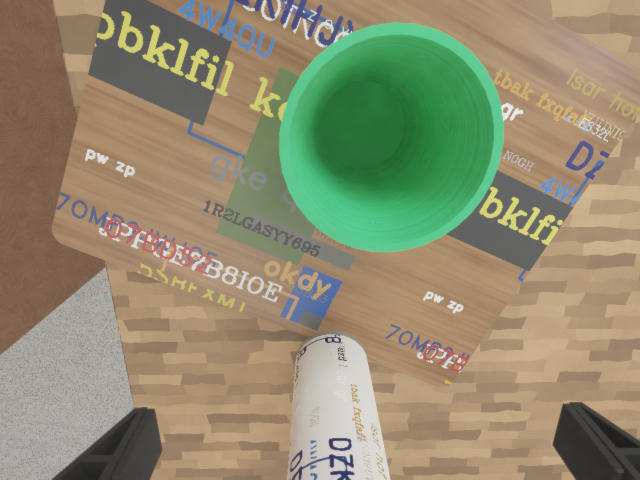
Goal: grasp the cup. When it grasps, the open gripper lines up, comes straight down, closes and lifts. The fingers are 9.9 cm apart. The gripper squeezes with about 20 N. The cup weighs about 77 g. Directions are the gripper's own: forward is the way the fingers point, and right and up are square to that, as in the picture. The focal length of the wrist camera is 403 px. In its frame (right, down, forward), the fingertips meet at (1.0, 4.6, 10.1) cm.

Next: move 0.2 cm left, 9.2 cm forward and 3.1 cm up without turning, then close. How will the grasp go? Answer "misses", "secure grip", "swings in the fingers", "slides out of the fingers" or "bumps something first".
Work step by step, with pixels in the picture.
Open fingertips: (221, 206) and (448, 204)
Their height above the table: 8.2 cm
Way in: a finger hits the cup at (465, 210).
Answer: bumps something first

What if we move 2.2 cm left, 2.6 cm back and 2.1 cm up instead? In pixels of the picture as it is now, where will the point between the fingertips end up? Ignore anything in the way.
(249, 450)

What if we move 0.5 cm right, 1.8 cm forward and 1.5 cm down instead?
(367, 417)
